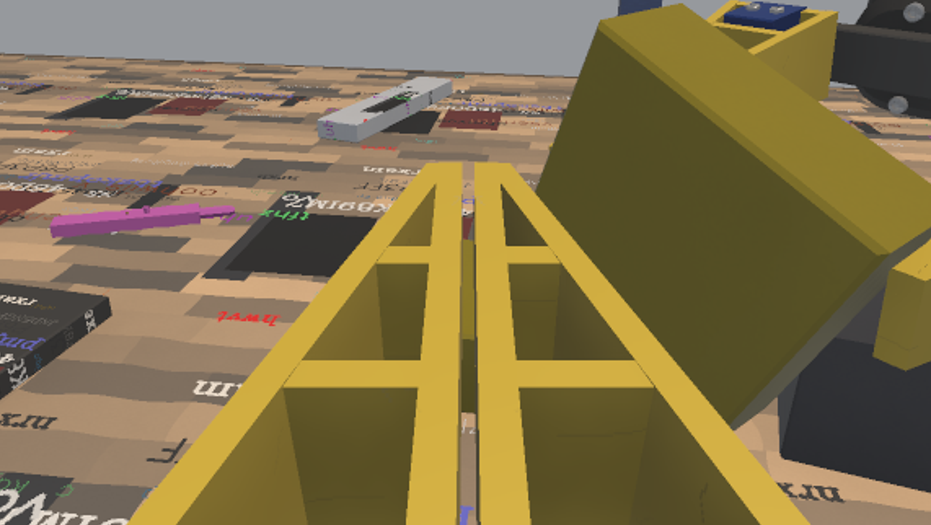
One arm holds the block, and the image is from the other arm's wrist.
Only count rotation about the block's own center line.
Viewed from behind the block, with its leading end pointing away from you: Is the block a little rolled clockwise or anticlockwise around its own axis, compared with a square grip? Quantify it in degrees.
Anticlockwise, 24°
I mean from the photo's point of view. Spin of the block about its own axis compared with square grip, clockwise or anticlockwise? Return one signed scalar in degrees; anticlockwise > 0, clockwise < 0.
-24
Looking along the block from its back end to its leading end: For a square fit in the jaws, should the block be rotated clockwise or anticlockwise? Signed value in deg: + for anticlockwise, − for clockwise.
-24
